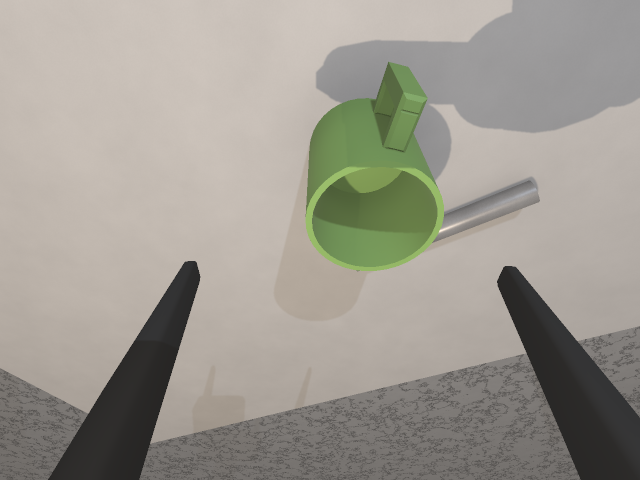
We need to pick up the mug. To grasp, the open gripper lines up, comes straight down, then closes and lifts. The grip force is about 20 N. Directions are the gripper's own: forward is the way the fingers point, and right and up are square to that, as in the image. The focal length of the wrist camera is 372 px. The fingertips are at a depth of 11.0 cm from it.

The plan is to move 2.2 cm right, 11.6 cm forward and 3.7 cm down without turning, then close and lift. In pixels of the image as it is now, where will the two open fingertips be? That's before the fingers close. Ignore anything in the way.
(296, 176) and (445, 179)

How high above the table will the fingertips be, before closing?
5.0 cm

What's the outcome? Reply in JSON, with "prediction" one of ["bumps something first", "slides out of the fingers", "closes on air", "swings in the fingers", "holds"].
{"prediction": "holds"}
